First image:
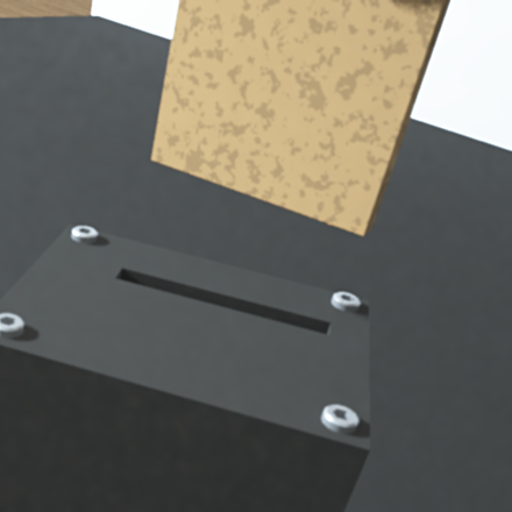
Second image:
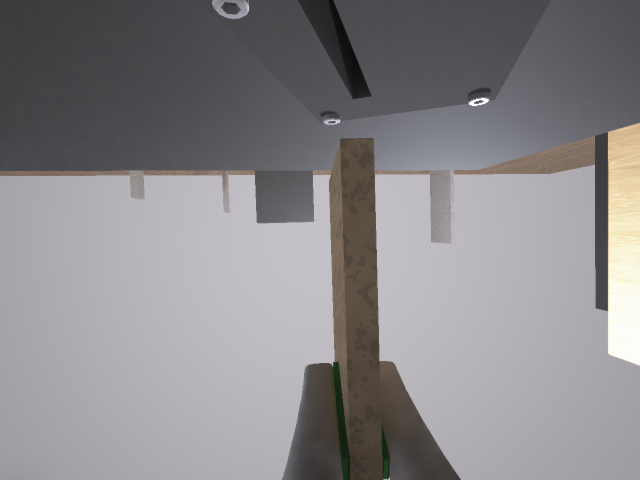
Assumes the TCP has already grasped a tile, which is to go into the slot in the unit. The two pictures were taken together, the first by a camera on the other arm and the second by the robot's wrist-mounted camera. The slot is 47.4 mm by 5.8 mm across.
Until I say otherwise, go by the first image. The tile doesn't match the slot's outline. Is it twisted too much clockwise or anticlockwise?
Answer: clockwise

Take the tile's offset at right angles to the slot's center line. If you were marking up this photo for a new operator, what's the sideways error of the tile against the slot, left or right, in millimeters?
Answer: Right, 1.3 mm

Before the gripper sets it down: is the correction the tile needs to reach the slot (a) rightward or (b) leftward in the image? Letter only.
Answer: b

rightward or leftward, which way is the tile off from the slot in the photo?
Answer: rightward
